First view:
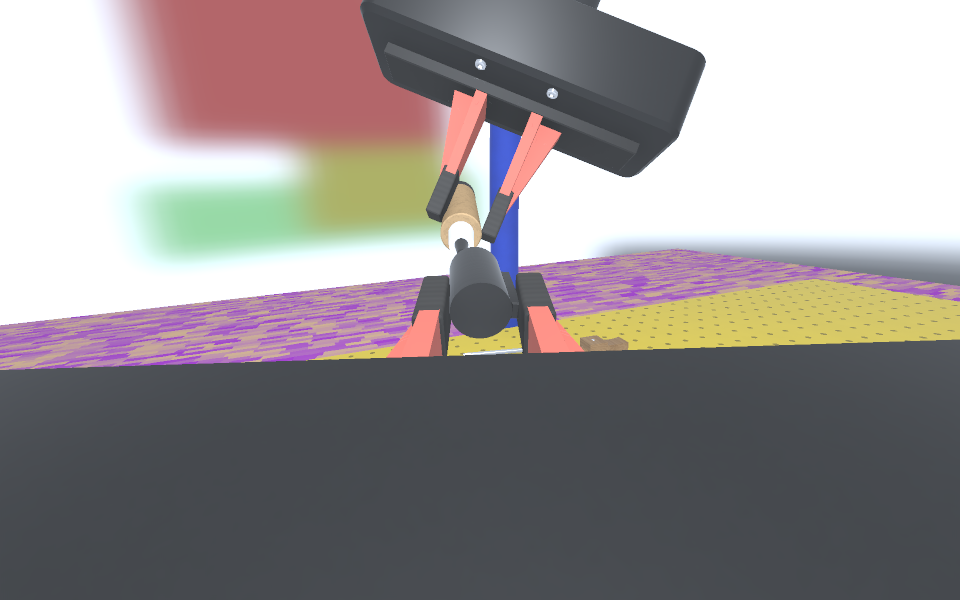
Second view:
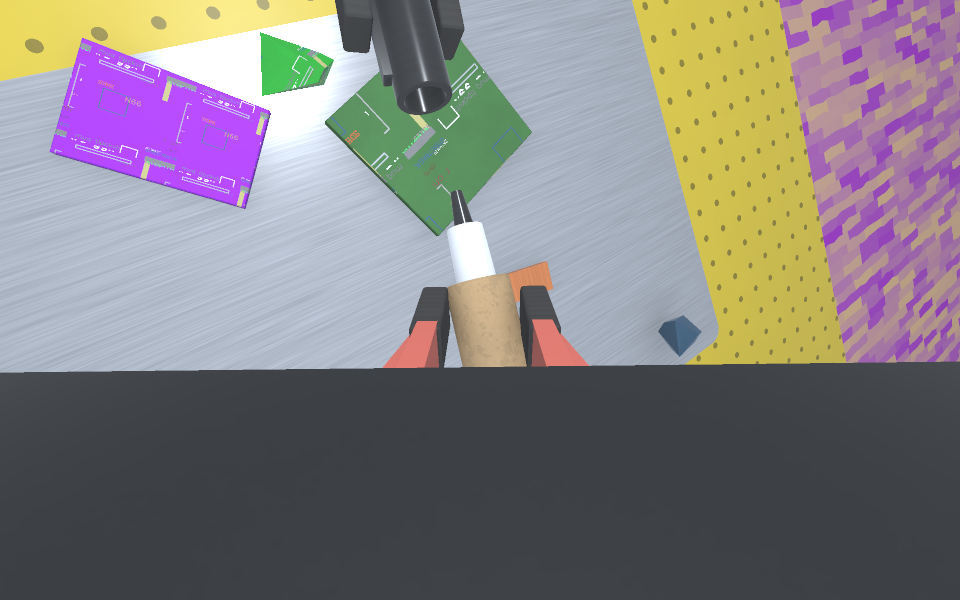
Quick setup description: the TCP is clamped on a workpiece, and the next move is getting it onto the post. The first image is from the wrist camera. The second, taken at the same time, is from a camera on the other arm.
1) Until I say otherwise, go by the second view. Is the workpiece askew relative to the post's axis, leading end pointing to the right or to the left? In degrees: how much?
right, 1°

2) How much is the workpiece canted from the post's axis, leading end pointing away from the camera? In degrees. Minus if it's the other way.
1

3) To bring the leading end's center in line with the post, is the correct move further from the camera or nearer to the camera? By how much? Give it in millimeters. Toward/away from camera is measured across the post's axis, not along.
further, 4 mm

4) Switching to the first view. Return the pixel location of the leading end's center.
(474, 270)

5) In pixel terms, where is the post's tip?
(461, 253)

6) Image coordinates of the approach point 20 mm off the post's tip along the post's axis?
(462, 271)

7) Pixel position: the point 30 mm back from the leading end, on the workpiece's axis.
(480, 310)

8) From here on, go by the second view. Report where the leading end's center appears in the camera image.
(425, 99)

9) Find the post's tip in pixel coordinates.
(456, 192)

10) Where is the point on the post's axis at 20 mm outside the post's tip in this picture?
(441, 127)

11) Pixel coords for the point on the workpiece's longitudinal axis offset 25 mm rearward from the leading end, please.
(404, 17)

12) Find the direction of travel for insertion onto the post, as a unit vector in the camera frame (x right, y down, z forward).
[0.23, 0.97, -0.04]

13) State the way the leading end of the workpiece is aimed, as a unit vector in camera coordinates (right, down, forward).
[0.24, 0.97, -0.02]

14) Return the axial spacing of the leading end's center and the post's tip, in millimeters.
27 mm

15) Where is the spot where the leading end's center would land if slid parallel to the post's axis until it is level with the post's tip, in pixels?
(445, 189)

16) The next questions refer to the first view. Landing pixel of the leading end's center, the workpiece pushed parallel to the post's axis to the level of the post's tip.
(471, 245)
